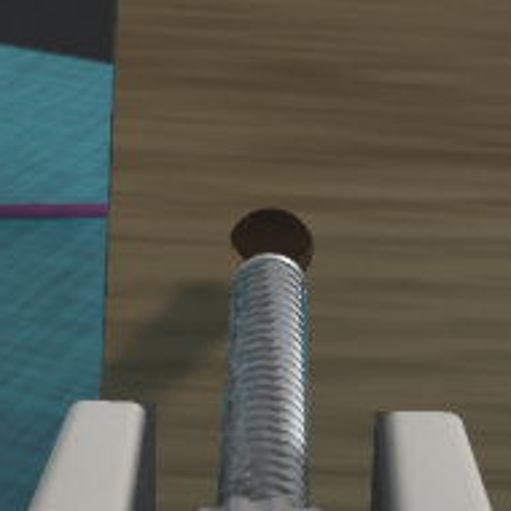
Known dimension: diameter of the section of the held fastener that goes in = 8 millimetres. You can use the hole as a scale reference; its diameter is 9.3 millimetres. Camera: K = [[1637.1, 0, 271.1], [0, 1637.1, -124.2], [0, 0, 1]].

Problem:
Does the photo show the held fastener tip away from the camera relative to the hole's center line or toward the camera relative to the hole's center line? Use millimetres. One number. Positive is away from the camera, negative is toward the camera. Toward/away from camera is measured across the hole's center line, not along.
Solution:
1

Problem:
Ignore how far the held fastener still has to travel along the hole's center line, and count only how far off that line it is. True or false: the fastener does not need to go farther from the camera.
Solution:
True

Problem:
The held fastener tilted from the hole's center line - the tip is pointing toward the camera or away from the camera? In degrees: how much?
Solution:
Toward, 8°

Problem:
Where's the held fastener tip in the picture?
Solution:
[269, 283]

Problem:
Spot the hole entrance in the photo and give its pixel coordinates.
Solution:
[270, 248]

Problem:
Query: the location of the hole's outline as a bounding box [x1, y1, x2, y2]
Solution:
[228, 208, 313, 288]

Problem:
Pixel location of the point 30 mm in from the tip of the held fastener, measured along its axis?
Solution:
[263, 473]

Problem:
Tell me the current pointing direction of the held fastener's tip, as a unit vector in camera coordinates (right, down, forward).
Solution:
[0.02, -0.32, 0.95]

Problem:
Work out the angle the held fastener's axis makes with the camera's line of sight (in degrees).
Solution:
33°

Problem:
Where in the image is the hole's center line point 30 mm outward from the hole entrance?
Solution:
[266, 386]

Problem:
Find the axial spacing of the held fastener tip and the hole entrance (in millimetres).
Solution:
6 mm

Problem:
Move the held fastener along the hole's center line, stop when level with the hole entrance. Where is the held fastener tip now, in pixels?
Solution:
[270, 258]

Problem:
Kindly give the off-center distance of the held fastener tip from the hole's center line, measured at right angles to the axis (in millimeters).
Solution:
1 mm
